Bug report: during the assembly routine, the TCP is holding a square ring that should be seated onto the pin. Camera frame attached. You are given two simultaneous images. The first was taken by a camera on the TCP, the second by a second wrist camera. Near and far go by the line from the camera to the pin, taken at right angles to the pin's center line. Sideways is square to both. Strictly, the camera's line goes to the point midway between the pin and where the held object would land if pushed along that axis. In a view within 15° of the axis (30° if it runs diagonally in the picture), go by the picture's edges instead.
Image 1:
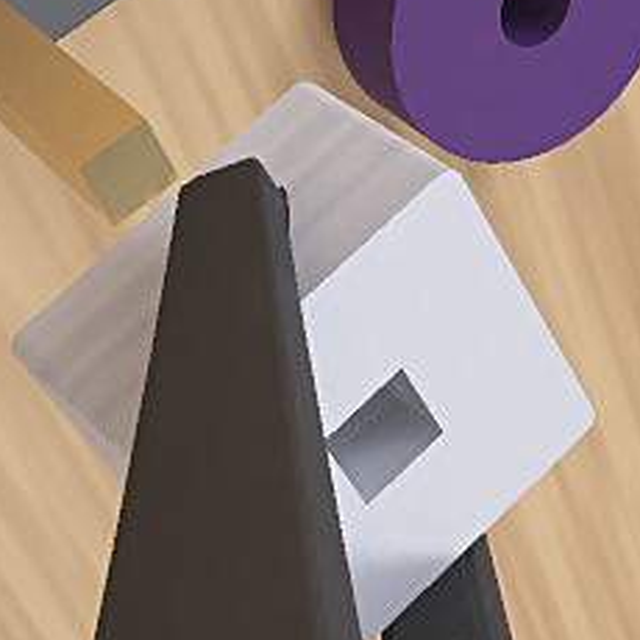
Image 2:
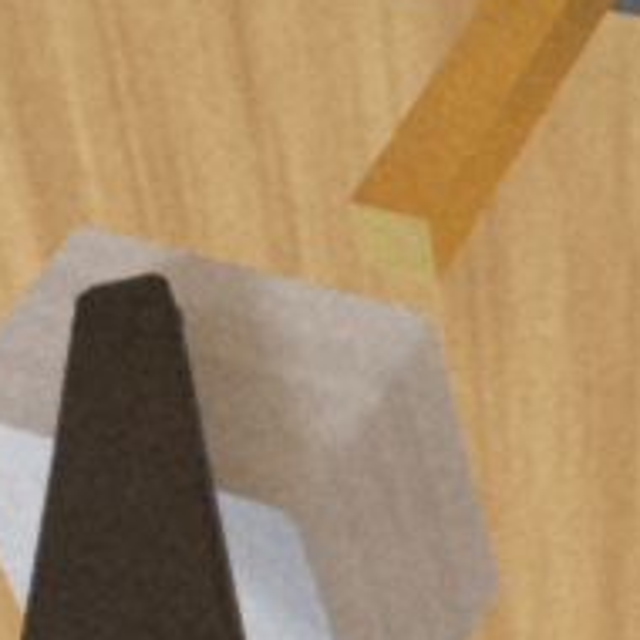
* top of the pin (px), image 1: (130, 173)
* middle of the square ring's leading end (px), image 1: (246, 331)
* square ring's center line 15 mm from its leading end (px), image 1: (365, 422)
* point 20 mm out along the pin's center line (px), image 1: (257, 285)
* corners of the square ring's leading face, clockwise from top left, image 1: (1, 342), (305, 71), (457, 321), (192, 571)
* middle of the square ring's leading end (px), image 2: (292, 410)
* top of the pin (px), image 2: (392, 243)
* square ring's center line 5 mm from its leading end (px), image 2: (254, 463)
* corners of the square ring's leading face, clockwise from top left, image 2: (71, 219), (432, 310), (504, 594), (177, 493)
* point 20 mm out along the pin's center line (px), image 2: (267, 438)
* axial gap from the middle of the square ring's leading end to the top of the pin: 19.5 mm
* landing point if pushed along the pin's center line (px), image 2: (415, 219)
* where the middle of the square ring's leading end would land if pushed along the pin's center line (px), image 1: (123, 219)
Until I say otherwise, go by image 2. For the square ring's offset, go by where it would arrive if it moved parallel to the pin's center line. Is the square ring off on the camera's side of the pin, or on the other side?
the camera's side
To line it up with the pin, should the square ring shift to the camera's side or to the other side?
the other side
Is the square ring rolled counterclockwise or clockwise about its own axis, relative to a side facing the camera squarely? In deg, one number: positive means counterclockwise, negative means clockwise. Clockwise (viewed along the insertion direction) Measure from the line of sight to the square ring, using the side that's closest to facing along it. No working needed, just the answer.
35
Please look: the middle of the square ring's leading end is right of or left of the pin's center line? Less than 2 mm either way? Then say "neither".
neither
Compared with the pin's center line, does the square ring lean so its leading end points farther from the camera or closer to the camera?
closer
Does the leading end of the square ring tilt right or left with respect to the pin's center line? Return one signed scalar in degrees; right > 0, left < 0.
3
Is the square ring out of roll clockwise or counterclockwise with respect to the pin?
counterclockwise
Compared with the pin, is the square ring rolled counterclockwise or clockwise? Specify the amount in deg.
counterclockwise, 4 deg
